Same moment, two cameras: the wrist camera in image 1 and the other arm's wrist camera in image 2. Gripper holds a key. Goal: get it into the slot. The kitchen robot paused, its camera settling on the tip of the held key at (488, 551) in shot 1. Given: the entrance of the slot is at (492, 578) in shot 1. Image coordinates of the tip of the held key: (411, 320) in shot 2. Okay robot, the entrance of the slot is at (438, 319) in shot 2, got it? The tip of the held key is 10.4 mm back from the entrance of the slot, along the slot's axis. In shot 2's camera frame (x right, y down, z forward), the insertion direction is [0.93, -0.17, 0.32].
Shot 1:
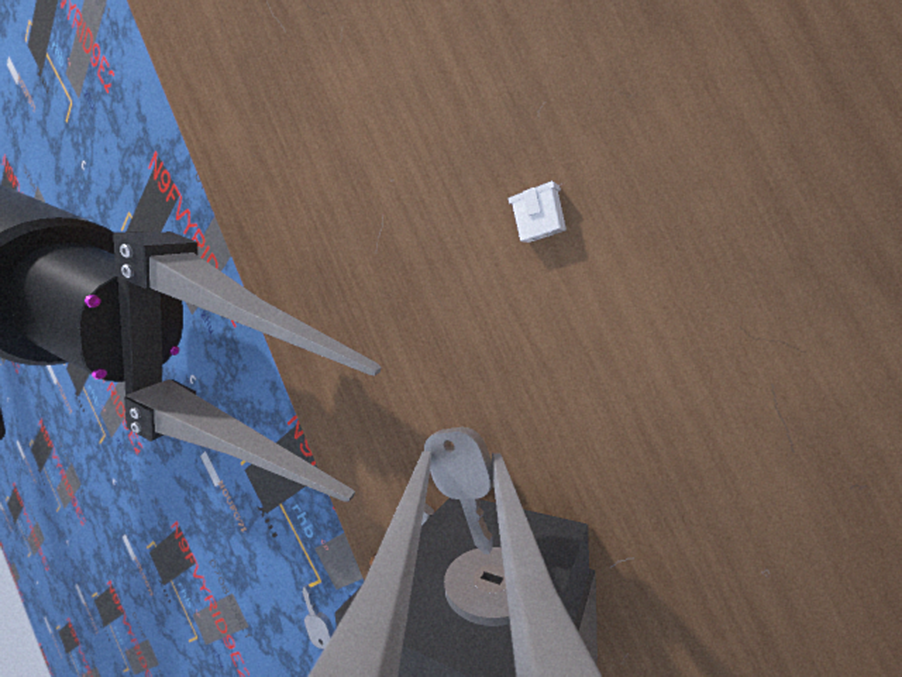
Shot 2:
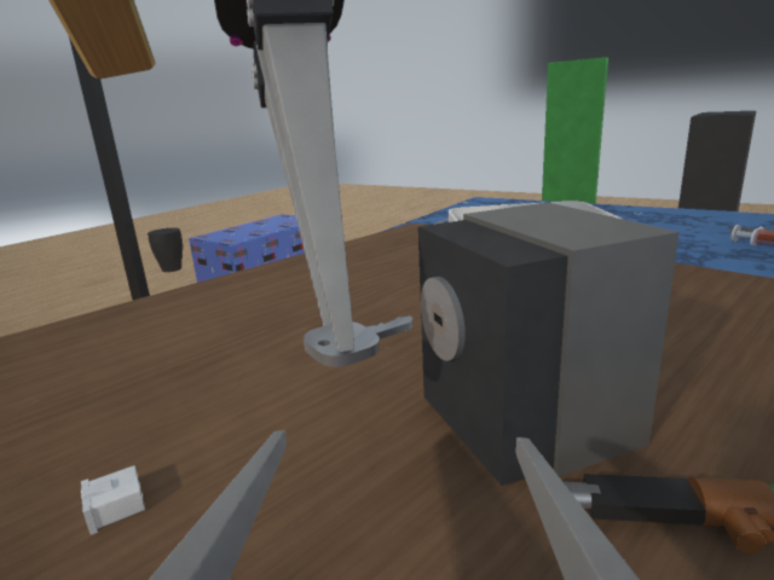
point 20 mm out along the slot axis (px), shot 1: (488, 519)
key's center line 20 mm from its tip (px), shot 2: (364, 335)
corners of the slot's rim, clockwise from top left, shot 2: (433, 311), (442, 318), (442, 327), (434, 320)
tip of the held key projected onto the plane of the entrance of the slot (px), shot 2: (437, 315)
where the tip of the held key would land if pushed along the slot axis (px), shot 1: (490, 581)
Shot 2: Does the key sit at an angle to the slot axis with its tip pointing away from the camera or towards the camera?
away
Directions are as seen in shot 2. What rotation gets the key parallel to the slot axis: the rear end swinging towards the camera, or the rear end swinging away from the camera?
away
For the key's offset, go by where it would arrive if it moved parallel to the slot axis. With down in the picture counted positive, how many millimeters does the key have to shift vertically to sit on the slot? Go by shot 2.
1.5 mm
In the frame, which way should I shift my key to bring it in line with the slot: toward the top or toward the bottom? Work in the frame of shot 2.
bottom
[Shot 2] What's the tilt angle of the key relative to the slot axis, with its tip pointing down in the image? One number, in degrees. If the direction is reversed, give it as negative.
-5
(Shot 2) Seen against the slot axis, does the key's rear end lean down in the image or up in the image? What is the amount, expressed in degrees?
5° down
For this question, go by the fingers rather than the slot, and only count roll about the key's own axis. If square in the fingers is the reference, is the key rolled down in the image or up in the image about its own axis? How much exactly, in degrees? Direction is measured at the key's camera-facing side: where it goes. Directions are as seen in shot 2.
32° down
